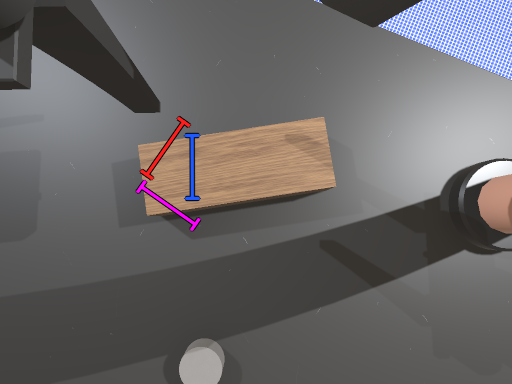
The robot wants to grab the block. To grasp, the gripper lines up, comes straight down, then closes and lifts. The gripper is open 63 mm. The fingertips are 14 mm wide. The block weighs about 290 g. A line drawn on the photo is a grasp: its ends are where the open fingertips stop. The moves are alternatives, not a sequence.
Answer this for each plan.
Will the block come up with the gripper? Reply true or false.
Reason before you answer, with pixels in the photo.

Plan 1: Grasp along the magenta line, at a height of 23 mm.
Open fingertips: (141, 186) and (195, 224)
Way in: clear.
The fingers overlap it by 21 mm from their tips.
They meet a corner or a slope.
That's too steep for friction to hold.
Answer: false

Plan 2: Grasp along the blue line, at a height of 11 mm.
Open fingertips: (192, 135) and (192, 198)
Way in: a finger hits the block at (191, 201).
Answer: false
